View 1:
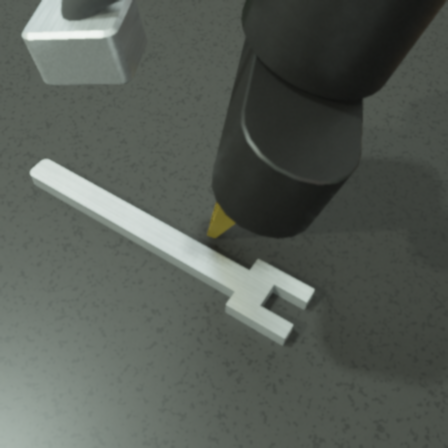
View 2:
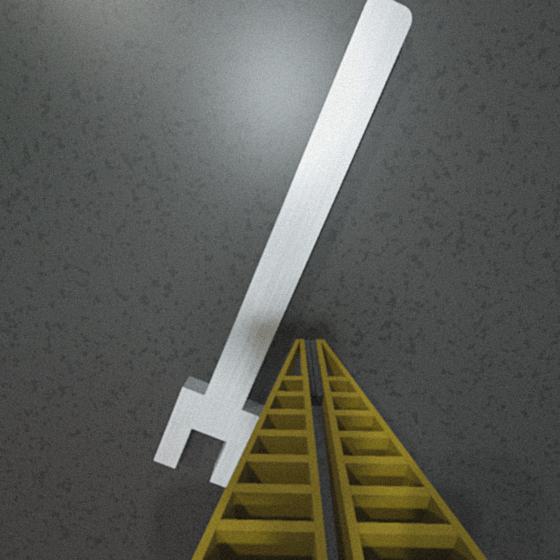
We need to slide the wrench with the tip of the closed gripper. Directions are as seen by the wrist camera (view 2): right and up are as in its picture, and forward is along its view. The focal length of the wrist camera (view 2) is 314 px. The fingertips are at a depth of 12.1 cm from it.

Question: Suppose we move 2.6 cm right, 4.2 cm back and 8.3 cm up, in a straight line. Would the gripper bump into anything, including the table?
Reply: No.
